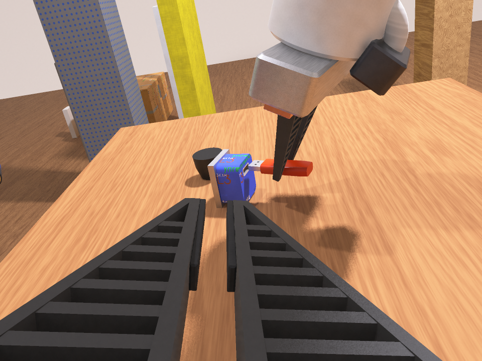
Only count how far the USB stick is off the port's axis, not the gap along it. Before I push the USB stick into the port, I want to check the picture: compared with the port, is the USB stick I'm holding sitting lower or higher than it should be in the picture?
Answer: higher
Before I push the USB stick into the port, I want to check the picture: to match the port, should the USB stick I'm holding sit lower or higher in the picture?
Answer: lower
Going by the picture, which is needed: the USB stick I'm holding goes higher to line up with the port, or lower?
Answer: lower
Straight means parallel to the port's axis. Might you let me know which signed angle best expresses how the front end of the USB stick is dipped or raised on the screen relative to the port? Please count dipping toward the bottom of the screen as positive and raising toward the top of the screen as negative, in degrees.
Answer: -3°
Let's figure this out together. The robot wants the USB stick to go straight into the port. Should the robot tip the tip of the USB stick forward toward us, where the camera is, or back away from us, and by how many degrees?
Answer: Forward toward us, 6 degrees.
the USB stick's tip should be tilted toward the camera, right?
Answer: yes
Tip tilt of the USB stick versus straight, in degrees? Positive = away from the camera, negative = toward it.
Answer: +6°
